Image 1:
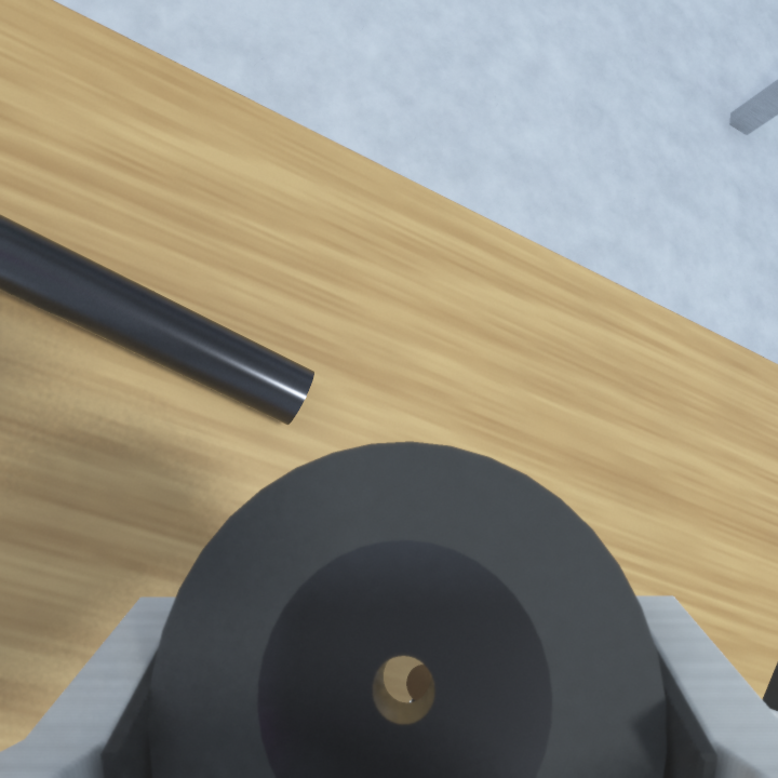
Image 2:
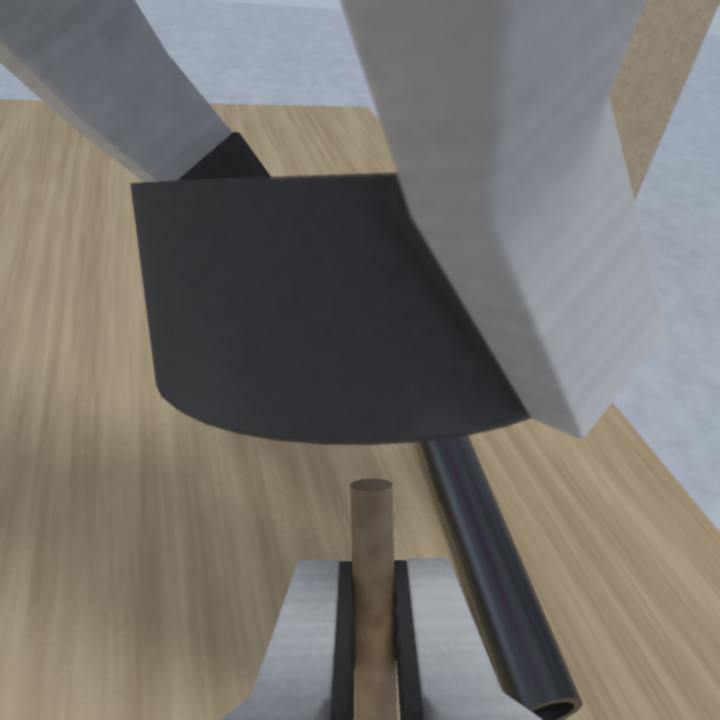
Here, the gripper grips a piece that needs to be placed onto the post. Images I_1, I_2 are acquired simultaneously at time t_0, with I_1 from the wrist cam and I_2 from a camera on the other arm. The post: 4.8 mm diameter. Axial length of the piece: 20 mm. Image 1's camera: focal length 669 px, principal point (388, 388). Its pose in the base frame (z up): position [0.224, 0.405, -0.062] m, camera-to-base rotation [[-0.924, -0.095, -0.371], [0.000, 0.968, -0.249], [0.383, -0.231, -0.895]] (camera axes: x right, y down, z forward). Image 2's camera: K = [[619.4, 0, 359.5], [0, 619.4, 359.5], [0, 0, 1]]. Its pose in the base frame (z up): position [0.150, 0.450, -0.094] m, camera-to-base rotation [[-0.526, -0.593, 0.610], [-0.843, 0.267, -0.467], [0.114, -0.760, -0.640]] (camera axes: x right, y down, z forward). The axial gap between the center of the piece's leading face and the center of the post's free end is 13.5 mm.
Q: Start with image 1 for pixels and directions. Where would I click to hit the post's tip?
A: (424, 683)
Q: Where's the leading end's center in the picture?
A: (407, 676)
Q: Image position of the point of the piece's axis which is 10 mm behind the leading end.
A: (405, 682)
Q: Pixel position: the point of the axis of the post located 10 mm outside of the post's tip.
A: (412, 680)
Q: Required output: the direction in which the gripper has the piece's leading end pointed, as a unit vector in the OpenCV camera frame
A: [0.04, 0.35, 0.94]
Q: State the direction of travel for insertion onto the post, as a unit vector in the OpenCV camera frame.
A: [0.18, 0.43, 0.89]
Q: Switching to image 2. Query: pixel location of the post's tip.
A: (371, 484)
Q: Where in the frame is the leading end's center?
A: (369, 364)
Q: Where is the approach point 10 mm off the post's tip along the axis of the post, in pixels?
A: (369, 396)
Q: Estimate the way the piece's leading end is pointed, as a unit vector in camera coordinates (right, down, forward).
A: [0.03, 0.96, 0.28]
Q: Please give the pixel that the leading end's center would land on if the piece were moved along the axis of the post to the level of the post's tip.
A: (372, 483)
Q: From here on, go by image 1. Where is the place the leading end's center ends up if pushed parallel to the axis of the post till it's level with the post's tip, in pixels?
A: (423, 681)
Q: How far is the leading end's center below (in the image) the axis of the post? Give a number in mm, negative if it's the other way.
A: -0.3
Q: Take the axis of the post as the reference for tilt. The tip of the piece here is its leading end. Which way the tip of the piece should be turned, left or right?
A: It should be turned to the right.
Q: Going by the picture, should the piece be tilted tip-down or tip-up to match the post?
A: tip-down
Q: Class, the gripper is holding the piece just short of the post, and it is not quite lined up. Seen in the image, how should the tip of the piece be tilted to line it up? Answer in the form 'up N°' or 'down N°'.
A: down 5.5°
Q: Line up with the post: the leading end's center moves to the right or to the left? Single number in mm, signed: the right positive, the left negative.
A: 0.1
